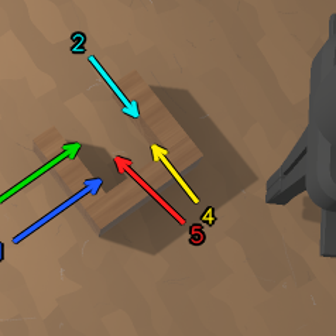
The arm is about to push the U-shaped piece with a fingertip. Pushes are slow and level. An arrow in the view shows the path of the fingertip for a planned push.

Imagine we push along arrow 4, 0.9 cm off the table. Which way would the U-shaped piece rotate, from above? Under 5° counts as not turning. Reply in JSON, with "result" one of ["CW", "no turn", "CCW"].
{"result": "CCW"}
